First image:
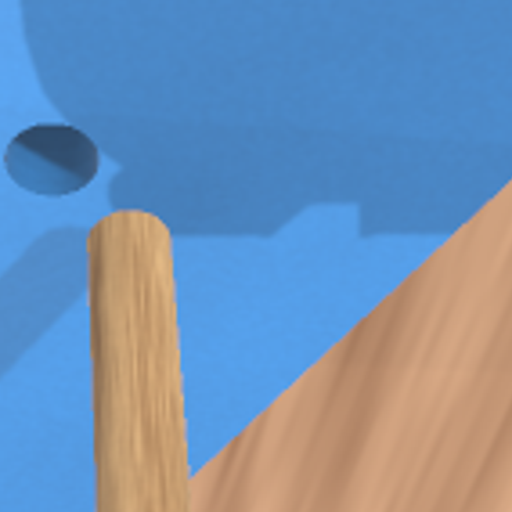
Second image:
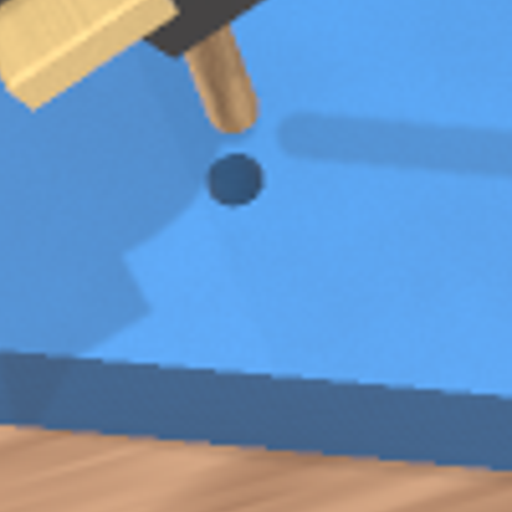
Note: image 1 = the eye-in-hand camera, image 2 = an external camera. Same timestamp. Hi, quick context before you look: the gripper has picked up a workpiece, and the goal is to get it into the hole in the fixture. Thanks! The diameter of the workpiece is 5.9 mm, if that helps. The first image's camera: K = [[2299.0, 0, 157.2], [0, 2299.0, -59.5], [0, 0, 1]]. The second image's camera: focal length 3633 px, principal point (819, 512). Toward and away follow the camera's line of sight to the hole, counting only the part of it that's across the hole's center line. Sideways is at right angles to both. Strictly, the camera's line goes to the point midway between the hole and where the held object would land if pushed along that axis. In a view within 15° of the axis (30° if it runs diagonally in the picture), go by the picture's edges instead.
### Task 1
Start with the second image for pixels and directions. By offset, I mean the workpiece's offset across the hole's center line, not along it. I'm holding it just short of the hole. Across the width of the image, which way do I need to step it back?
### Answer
To the left.
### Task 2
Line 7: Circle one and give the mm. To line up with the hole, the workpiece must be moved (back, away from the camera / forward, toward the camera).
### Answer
Forward, toward the camera, 6.0 mm
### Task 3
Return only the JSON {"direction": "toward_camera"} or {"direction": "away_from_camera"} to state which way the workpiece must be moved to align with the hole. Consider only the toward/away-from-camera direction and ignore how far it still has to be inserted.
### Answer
{"direction": "toward_camera"}
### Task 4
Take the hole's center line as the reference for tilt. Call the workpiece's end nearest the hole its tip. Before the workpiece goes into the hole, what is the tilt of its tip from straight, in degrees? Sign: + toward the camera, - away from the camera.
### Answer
+2°
